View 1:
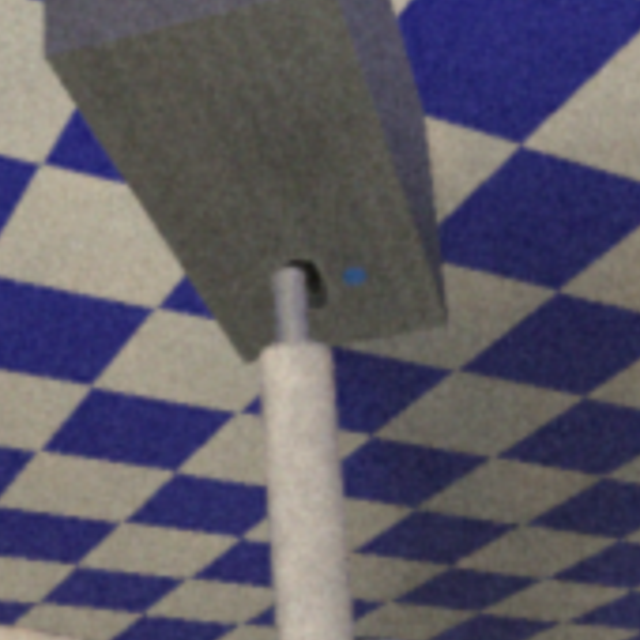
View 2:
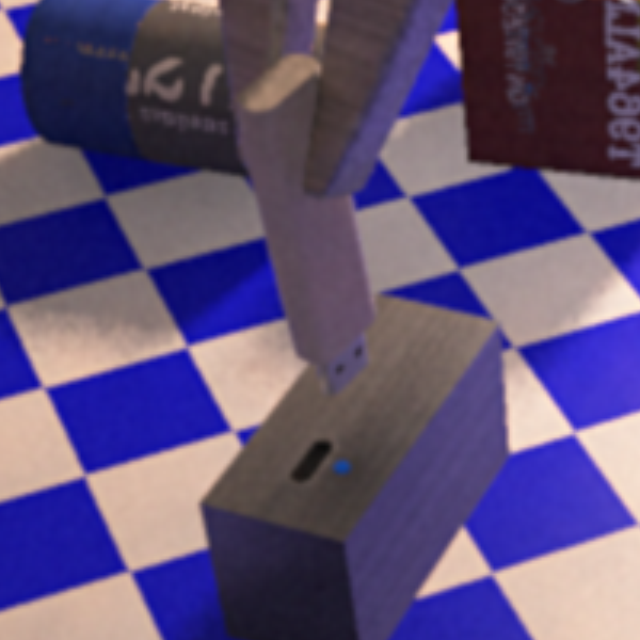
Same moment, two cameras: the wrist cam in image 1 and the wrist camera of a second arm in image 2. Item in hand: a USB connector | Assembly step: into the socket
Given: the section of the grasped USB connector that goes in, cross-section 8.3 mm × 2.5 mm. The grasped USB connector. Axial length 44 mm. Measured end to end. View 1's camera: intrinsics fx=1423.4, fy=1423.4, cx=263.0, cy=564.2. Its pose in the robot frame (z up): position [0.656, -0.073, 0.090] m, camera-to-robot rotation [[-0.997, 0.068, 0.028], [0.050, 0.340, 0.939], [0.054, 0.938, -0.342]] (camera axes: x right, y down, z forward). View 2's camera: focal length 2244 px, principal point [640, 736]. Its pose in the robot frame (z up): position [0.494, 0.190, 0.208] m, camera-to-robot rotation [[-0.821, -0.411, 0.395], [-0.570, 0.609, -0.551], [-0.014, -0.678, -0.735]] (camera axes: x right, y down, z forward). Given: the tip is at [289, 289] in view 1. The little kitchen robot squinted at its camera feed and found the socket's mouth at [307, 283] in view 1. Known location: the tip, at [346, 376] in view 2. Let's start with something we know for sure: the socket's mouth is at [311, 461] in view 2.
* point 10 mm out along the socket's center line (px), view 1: [315, 385]
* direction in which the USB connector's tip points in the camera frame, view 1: [-0.06, -0.97, 0.25]
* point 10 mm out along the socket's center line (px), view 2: [302, 398]
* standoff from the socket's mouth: 6.3 mm
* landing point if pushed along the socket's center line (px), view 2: [351, 415]
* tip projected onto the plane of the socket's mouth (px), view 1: [285, 222]
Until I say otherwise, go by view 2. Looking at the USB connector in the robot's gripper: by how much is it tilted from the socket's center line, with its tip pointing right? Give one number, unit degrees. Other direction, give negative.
4
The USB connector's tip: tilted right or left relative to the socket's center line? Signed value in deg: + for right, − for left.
4
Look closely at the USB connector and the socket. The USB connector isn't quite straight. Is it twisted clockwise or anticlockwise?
clockwise
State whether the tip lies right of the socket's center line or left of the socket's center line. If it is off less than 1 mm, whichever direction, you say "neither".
right
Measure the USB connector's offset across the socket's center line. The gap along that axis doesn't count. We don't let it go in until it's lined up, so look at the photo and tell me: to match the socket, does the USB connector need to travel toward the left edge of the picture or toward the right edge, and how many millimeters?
Toward the left edge, 5.8 mm
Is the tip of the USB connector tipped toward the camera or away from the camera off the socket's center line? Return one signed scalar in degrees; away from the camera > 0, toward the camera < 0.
4
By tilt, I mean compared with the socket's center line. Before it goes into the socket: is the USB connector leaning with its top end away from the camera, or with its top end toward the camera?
toward
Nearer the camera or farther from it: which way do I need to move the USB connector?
Nearer the camera.
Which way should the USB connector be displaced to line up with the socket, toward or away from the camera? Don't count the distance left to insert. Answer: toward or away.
toward
